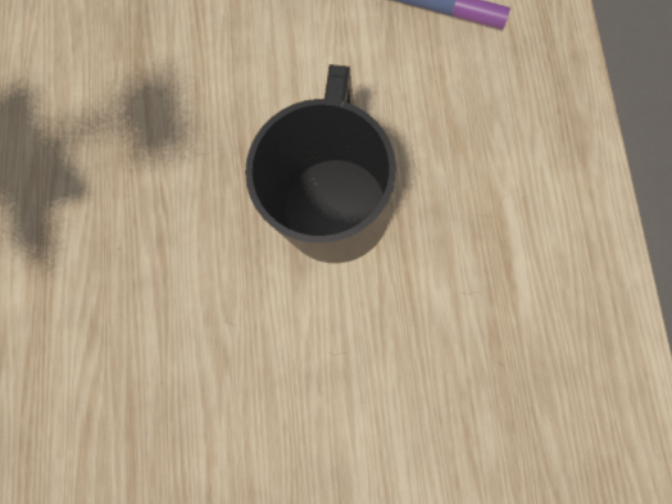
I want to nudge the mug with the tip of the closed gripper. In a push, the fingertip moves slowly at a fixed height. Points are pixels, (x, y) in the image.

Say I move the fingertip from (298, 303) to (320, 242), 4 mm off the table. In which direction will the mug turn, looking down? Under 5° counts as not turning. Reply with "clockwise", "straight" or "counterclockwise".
straight
